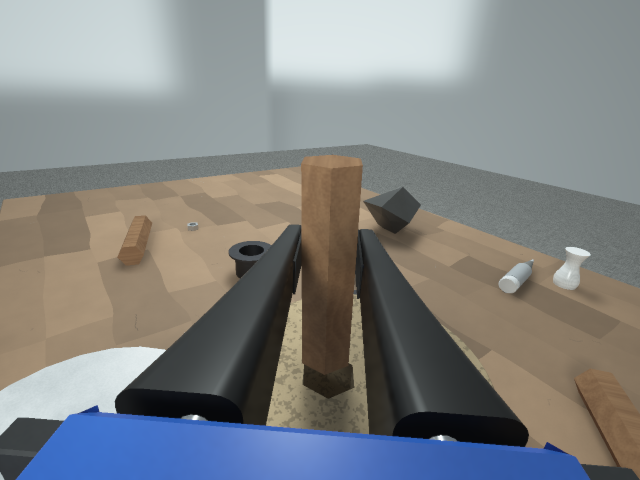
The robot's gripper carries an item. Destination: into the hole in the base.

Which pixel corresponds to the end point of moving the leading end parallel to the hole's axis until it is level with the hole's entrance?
(324, 374)

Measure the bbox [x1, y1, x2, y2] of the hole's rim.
[302, 354, 354, 397]

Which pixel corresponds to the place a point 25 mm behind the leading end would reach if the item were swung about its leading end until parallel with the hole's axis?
(328, 311)

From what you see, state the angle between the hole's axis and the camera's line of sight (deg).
43.8

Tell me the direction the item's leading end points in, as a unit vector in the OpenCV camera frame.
[-0.02, 0.91, 0.41]

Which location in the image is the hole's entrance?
(328, 374)

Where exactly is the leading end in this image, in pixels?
(325, 354)

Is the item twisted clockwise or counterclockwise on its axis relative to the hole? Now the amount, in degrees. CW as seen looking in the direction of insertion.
1.5 degrees clockwise

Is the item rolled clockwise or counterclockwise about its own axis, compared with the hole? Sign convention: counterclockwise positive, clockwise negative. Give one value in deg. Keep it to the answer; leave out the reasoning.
-1.5
